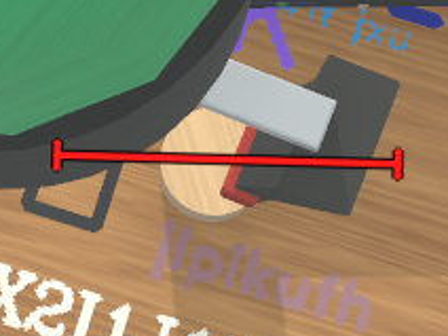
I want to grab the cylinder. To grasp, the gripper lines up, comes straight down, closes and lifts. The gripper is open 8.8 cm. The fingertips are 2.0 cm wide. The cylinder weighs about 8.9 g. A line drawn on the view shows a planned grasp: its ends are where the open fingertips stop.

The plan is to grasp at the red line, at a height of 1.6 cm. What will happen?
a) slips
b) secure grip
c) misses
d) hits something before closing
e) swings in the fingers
b
